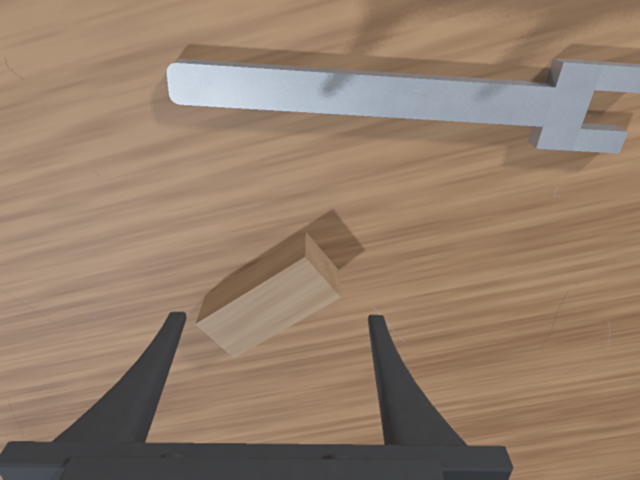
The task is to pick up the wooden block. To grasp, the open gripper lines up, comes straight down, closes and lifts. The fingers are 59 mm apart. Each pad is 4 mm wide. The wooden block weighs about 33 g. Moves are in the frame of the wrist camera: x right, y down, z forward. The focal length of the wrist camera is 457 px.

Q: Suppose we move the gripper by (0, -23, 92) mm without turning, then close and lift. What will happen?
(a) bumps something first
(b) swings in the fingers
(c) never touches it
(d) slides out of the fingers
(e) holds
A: d
